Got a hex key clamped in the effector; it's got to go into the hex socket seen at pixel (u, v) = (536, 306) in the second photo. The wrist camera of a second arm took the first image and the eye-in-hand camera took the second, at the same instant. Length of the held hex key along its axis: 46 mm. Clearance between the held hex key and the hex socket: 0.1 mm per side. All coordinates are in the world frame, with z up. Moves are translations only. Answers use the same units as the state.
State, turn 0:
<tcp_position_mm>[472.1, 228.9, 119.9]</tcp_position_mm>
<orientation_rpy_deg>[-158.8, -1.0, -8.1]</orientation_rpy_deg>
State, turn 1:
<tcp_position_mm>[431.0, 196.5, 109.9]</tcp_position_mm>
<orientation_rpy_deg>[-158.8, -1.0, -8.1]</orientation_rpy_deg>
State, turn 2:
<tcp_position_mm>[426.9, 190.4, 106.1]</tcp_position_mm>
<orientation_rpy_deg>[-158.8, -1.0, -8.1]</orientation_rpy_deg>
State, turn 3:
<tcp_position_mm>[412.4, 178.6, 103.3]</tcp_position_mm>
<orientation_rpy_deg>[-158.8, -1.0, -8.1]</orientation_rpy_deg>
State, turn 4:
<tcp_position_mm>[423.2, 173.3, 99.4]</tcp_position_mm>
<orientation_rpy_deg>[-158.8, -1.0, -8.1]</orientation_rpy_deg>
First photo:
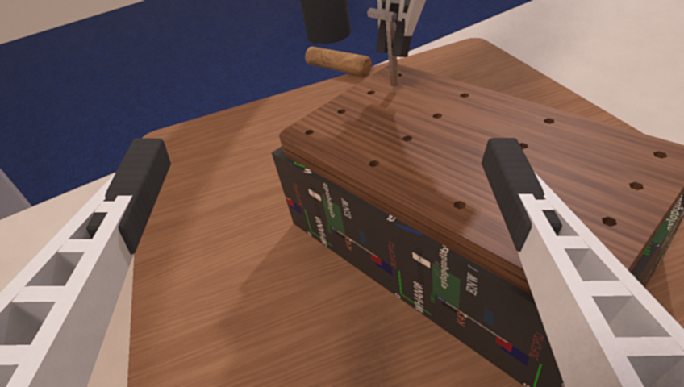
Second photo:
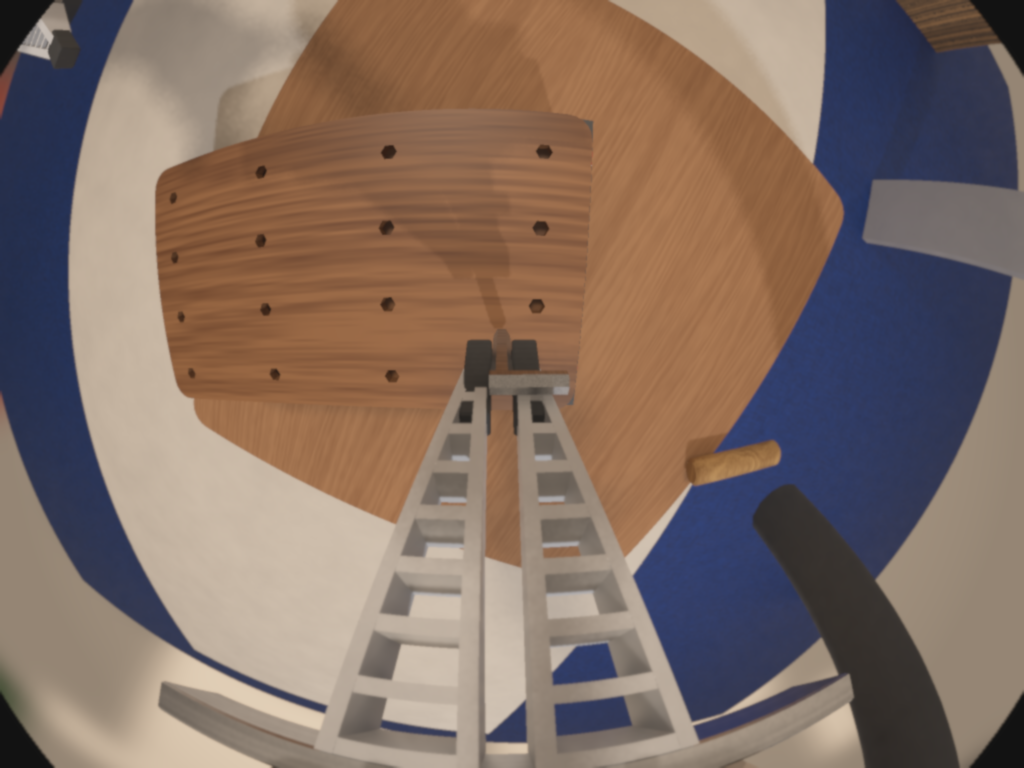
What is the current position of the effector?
[423.2, 173.3, 99.4]

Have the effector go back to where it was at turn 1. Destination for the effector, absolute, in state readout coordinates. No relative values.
[431.0, 196.5, 109.9]
